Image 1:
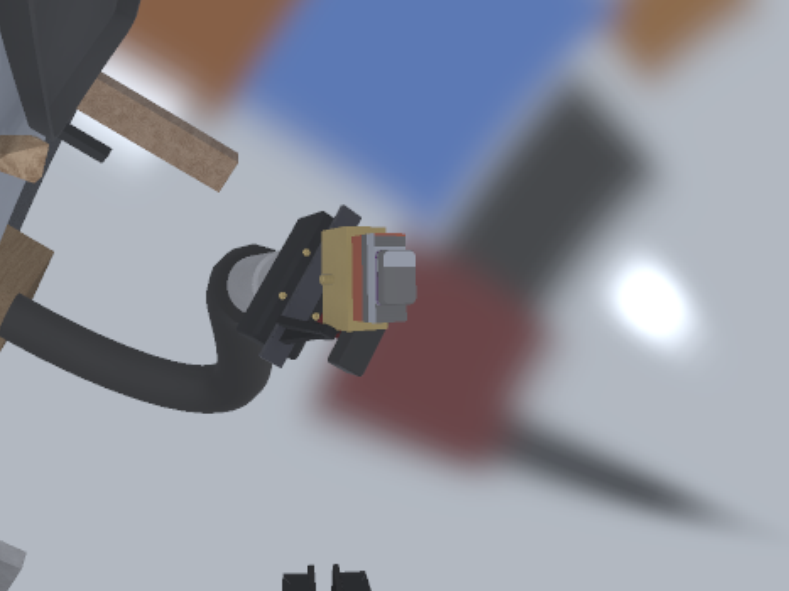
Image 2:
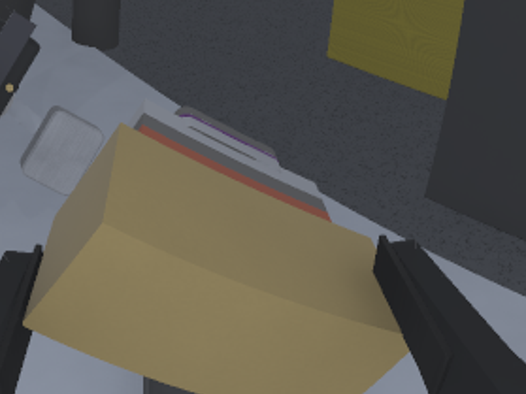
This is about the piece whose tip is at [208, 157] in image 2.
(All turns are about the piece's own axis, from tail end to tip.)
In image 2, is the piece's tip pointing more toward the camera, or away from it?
Away
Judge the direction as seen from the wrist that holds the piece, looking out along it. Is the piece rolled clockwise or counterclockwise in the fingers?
Clockwise
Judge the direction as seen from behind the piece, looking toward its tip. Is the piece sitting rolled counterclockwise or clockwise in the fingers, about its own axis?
Clockwise
